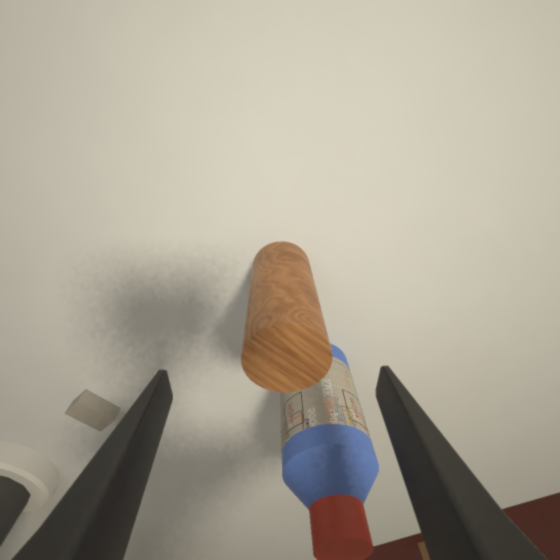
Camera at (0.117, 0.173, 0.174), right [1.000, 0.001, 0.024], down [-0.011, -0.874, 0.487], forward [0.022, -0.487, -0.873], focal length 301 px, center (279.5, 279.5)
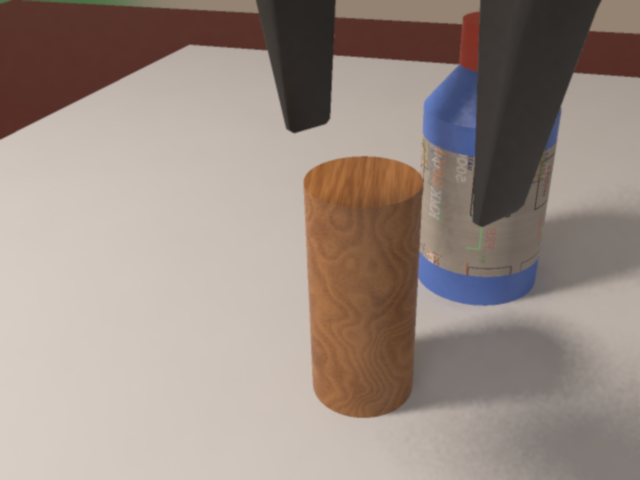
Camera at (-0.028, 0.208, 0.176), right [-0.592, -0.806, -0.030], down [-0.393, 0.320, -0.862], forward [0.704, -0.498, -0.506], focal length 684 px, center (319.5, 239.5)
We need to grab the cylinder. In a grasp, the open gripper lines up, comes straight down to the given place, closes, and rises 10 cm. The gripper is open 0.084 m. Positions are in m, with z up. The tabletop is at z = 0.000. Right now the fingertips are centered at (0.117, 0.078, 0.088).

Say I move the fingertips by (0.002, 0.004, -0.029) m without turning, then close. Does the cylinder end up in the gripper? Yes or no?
Yes

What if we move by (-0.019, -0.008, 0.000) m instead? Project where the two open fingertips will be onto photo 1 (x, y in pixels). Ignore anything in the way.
(126, 397) and (329, 393)

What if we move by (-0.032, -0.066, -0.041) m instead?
(156, 407) and (290, 404)

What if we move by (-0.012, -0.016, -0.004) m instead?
(151, 402) and (342, 398)

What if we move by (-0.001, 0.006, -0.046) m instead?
(192, 306) and (351, 304)
